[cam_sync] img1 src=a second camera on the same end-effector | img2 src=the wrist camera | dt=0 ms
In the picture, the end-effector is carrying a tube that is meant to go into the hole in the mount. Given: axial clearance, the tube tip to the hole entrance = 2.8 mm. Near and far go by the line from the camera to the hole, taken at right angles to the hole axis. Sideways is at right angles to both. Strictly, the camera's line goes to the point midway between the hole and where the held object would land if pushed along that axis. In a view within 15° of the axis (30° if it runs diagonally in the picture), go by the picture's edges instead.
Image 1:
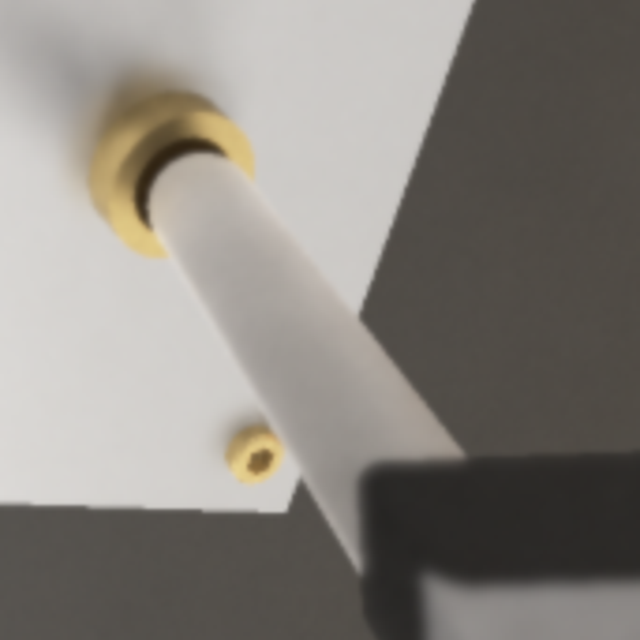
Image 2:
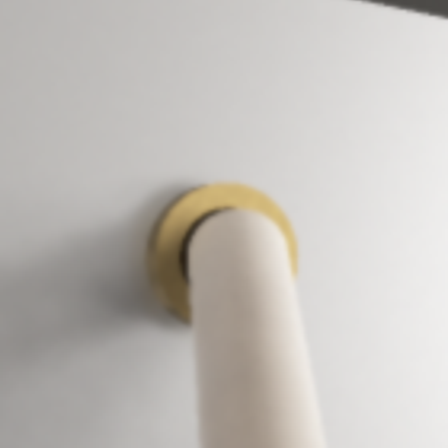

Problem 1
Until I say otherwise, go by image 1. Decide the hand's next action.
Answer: Swing the tube's tail end 4 degrees right and 24 degrees farther from the camera, pivoting on its tip. Then push it straight in.
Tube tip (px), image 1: [203, 207]
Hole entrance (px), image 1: [182, 186]
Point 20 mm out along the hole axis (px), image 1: [343, 355]
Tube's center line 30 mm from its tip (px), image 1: [316, 372]
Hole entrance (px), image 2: [227, 257]
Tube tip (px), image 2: [237, 256]
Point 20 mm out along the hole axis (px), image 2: [308, 251]
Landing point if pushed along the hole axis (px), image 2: [227, 257]
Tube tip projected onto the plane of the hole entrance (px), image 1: [183, 186]
